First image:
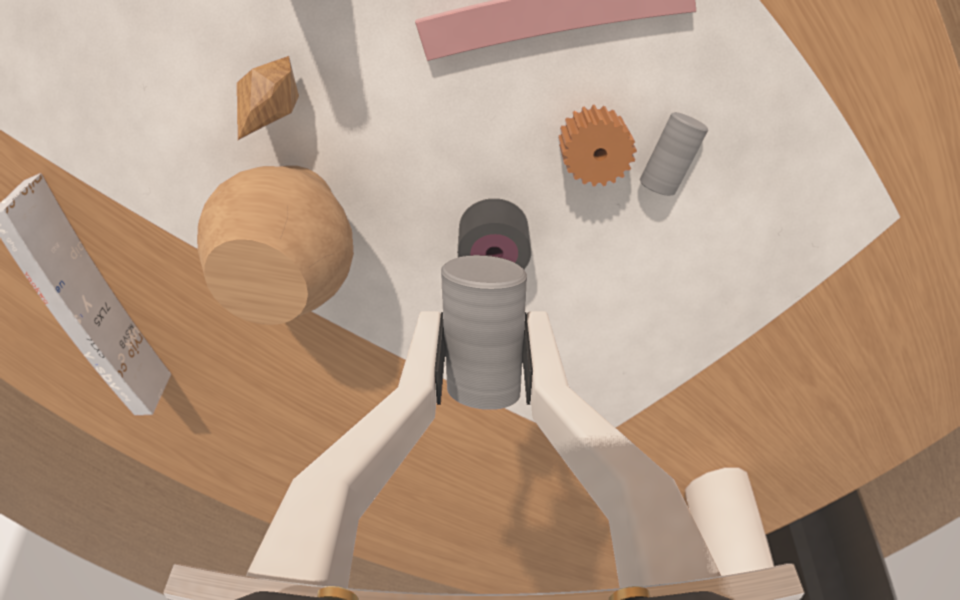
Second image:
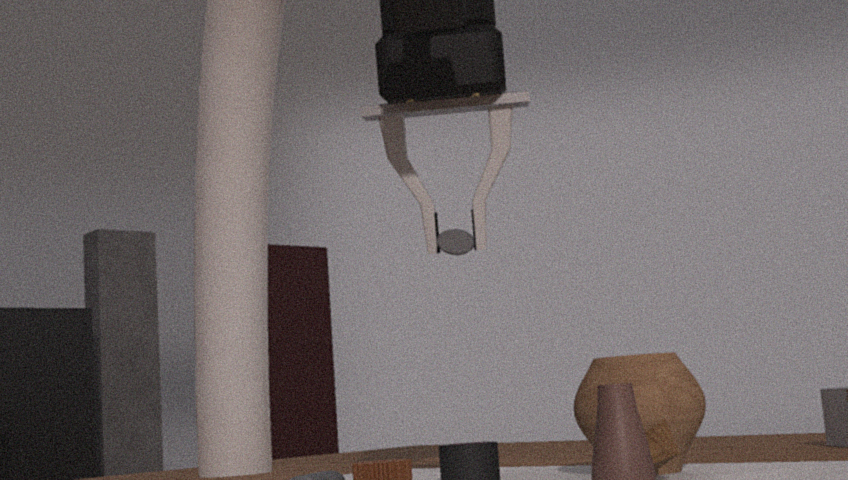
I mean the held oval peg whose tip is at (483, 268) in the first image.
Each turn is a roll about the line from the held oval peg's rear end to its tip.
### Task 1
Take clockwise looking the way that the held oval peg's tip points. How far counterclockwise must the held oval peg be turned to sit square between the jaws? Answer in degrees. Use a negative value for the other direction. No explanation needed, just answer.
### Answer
-14
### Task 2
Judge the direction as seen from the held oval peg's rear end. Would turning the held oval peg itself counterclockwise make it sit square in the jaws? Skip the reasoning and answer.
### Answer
No
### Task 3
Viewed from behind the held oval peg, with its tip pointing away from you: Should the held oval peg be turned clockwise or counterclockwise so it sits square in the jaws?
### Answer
Clockwise
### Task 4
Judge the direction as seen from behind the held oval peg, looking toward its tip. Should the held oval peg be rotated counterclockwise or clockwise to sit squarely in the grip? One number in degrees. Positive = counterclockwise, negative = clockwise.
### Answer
-14
